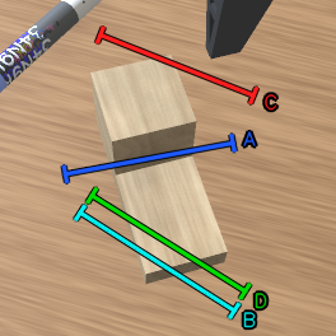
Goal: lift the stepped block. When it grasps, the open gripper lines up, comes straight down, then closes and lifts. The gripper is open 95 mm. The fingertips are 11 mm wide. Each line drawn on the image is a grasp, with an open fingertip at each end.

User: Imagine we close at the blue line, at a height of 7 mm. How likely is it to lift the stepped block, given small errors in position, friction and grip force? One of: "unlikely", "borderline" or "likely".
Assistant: likely
